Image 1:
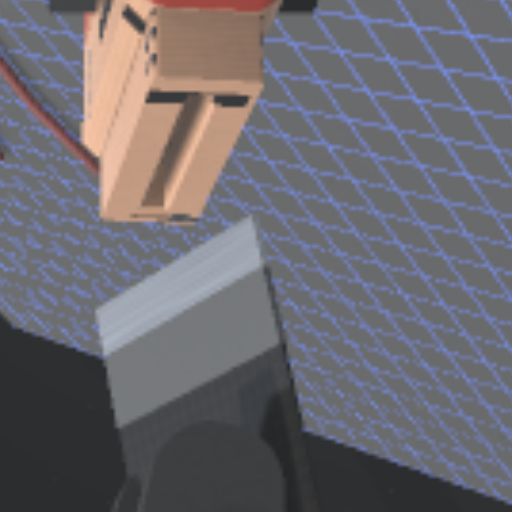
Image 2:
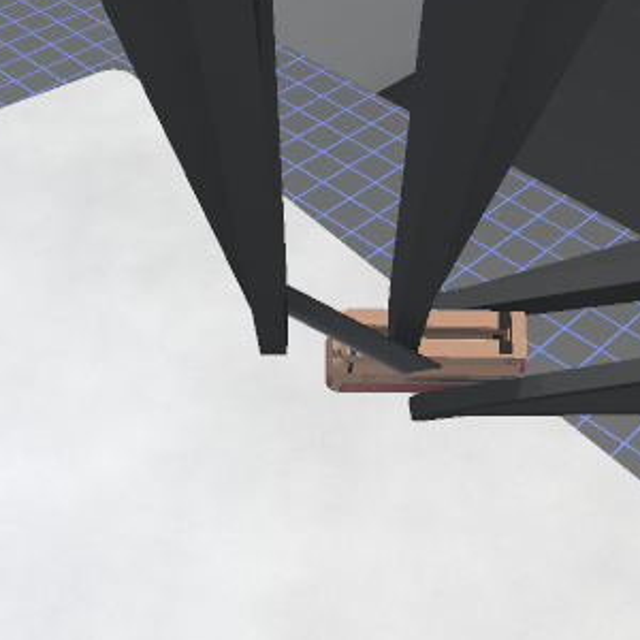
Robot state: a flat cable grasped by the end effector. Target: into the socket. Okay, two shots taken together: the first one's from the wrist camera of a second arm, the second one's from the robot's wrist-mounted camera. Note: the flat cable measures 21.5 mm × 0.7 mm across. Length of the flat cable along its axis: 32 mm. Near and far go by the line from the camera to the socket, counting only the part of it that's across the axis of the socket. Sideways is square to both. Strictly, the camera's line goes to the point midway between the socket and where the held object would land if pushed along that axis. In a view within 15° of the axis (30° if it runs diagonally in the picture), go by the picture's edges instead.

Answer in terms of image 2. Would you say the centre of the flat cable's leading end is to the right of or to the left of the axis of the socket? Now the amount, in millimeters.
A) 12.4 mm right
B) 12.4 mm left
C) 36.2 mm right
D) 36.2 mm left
B

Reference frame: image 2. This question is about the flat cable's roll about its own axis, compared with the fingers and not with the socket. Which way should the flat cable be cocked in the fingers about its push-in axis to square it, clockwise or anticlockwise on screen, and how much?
anticlockwise, 27°

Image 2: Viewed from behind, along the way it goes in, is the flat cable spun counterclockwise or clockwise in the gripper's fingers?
clockwise

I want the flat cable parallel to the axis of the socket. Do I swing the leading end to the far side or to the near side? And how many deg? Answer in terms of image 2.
9° to the near side

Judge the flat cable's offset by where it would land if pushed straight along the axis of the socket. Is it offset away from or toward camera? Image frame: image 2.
Toward

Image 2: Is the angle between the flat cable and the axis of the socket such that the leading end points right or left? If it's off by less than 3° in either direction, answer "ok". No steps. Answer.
Left

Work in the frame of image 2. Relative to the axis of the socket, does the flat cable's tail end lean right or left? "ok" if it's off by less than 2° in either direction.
Right

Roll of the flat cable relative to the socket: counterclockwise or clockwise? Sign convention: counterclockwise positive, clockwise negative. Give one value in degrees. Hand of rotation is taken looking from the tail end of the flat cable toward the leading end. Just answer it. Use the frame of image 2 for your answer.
-26

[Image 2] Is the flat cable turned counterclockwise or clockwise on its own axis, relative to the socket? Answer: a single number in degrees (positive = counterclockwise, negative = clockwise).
-26
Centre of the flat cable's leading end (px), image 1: (173, 264)
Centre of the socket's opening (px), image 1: (176, 157)
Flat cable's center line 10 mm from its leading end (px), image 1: (198, 388)
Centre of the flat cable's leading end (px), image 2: (339, 340)
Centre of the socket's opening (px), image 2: (436, 333)
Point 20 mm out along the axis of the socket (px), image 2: (462, 298)
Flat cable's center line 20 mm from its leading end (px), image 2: (354, 332)
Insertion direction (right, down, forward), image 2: [-0.09, 0.23, 0.97]
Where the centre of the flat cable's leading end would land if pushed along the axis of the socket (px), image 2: (338, 344)
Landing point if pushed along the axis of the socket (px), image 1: (172, 228)
